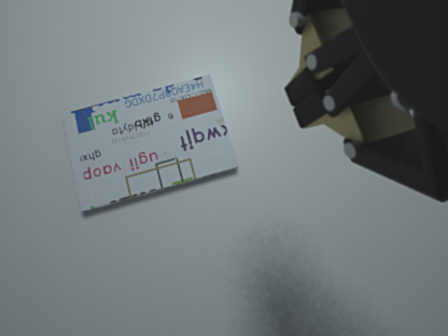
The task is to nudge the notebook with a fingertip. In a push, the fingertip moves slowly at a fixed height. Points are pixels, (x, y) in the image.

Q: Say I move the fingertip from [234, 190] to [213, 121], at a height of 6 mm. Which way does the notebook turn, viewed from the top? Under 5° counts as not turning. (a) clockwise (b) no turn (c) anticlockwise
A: c
